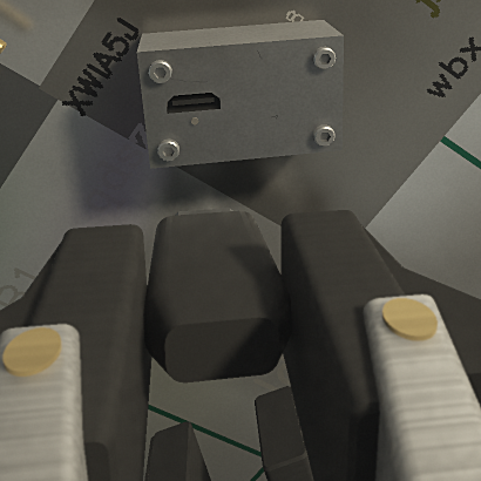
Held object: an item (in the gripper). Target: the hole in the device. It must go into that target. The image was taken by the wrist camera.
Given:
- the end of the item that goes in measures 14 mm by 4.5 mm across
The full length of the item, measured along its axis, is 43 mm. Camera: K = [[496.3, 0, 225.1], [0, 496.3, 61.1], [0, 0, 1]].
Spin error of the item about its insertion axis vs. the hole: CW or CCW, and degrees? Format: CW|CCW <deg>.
CW 2.3
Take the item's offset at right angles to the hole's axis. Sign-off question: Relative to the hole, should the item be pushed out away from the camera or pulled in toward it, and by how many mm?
In toward the camera, 7.6 mm
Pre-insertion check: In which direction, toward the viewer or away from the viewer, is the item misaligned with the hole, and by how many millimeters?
Away from the viewer, 7.6 mm
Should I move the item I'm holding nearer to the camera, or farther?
I should move it nearer.
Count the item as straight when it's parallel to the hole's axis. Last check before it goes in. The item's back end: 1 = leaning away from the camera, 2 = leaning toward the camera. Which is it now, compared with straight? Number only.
2
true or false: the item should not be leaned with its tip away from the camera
true
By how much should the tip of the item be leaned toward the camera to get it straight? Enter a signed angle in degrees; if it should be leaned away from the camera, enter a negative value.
17.0°
